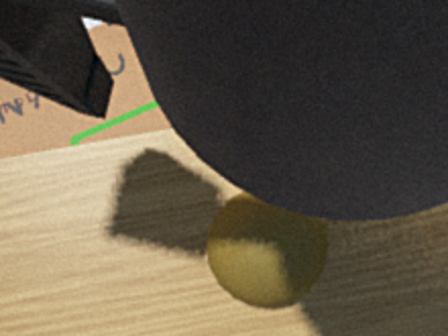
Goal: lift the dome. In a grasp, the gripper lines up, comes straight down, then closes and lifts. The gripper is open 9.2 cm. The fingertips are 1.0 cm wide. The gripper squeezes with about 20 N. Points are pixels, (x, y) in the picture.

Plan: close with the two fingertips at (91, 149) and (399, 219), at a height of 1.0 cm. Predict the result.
It slips out as the fingers close.
